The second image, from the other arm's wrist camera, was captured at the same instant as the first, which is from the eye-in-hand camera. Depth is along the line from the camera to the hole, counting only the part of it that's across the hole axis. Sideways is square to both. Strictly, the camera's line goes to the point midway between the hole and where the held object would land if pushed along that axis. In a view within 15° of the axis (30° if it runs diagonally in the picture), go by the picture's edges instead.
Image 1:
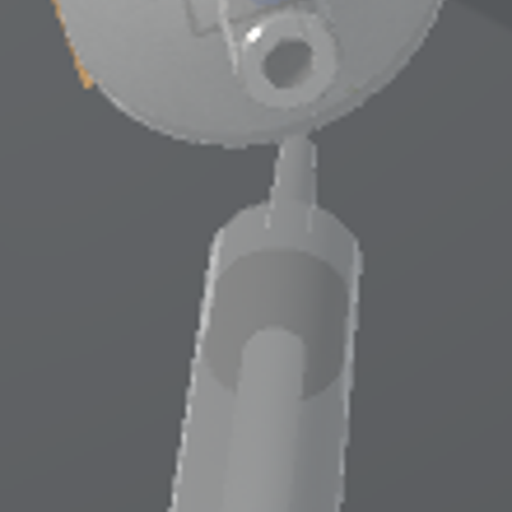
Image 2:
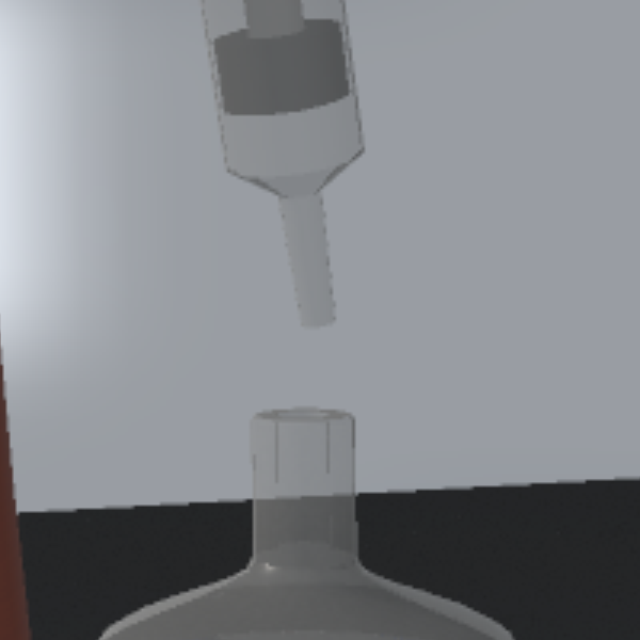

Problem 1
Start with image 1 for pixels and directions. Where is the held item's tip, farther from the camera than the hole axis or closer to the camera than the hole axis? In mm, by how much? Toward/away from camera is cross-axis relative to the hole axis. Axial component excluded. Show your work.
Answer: Image 1: tip at (298, 150), hole at (289, 64)
Image 2: tip at (318, 322), hole at (302, 414)
Let g be the gap along the axis, d the offset away from image 1's camera, and s the offset to the right in image 1
s ≈ -1.6 mm
In image 1 it looks 7.1 mm out along the axis: 0.47 g + 0.88 d + 0.01 s = 7.1
In image 2 it looks 8.2 mm out along the axis: 0.99 g - 0.09 d + 0.1 s = 8.2
Solving: g = 8.8 mm, d = 3.4 mm
So: 3.4 mm farther
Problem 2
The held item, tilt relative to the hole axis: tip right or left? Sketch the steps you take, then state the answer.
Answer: Tip at (298, 150)
30 mm back along its center line: (270, 383)
If it were straight, that would be at (360, 342)
The difference has a component of 99.0 px left
At about 13.33 px/mm, that's 99.0 / 13.33 = 7.4 mm
Its back end leans asin(7.4 / 30) = 14° that way, so its tip points right
So: right
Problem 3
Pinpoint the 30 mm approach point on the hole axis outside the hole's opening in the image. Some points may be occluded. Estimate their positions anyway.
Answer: (348, 238)
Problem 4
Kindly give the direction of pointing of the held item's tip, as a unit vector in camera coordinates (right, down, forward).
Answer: [0.19, -0.77, 0.61]
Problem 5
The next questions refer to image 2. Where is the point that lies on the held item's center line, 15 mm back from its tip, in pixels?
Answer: (295, 159)
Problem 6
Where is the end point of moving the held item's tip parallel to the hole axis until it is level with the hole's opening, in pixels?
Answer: (319, 419)
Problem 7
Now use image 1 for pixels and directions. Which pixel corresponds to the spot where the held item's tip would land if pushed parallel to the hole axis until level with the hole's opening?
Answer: (283, 103)
